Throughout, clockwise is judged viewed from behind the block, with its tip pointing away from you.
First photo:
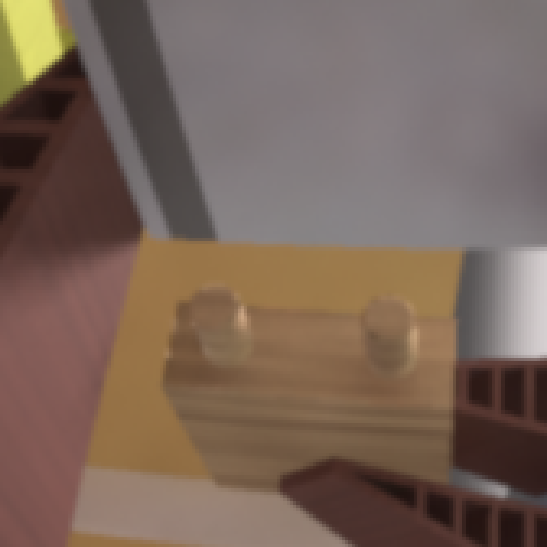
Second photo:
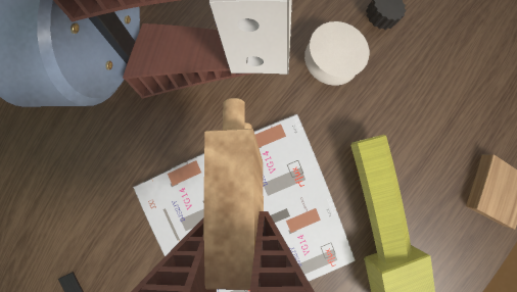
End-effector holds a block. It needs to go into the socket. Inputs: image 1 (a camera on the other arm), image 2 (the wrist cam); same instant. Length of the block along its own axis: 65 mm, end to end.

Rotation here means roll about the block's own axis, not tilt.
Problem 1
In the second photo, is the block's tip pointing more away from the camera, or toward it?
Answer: away
